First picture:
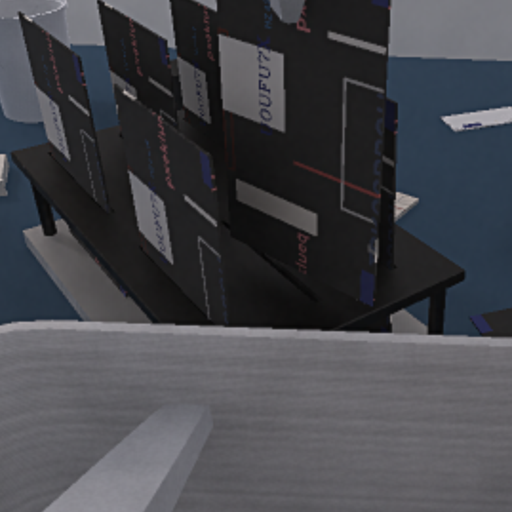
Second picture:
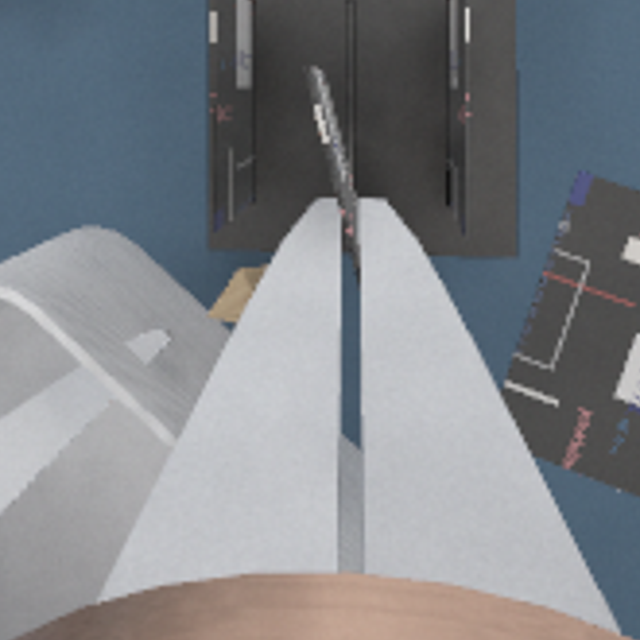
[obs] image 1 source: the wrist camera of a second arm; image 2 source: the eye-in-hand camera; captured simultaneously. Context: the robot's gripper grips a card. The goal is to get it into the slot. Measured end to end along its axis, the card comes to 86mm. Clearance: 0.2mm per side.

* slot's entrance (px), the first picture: (266, 256)
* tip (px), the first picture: (298, 269)
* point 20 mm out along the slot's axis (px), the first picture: (261, 198)
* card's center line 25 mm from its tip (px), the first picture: (297, 189)
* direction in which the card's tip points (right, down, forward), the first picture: [-0.06, 0.85, 0.52]
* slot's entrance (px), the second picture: (349, 101)
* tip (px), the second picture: (347, 172)
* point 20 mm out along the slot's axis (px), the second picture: (345, 103)
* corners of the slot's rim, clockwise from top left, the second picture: (347, 4), (351, 4), (352, 199), (347, 199)
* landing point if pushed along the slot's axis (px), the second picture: (348, 170)
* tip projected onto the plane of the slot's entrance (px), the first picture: (299, 285)

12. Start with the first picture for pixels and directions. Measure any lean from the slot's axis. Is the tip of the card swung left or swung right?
It's swung left.

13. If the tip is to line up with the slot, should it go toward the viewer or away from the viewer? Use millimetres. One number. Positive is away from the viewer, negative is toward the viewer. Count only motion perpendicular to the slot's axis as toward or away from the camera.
16.0

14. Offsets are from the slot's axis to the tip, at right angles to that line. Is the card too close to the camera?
Yes.

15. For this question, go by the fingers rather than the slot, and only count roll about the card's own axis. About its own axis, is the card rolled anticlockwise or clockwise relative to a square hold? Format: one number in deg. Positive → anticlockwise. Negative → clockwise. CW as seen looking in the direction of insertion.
14

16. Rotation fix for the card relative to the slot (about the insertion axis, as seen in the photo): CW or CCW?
CW

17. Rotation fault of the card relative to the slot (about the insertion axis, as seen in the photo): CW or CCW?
CCW

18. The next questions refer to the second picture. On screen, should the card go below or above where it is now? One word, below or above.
above

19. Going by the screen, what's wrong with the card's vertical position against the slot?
It's low

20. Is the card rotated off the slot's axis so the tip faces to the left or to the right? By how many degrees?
3° left

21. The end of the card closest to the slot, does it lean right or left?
It leans left.
